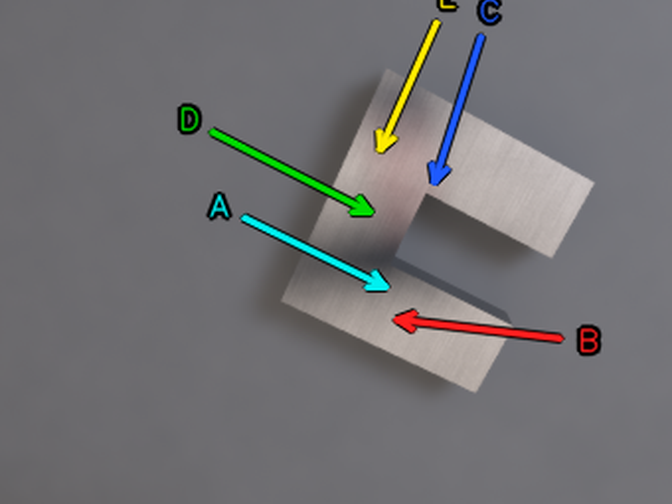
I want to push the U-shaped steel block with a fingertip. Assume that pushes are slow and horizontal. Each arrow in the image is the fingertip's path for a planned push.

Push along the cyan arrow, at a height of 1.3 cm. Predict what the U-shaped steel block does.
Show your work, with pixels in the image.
The push goes from [244, 217] to [385, 286].
In the image, it goes mostly right.
The center of mass is at [424, 233].
The push's line passes below the center of mass.
Pushing right, below the center of mass, turns it counterclockwise.
Answer: It slides, and turns counterclockwise by about 30° (seen from above).
